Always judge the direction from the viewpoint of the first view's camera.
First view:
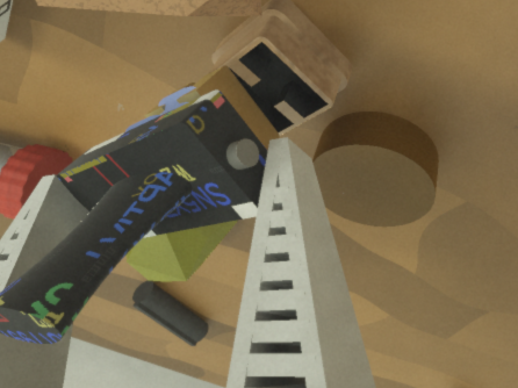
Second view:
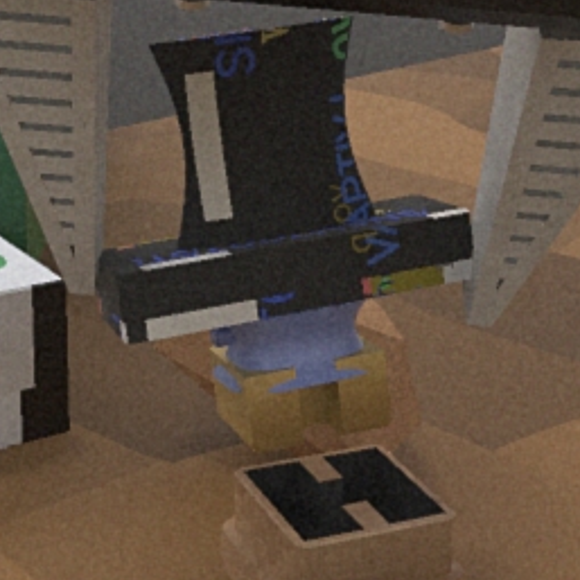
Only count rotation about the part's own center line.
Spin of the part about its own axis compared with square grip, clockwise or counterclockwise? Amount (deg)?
counterclockwise, 15.0°
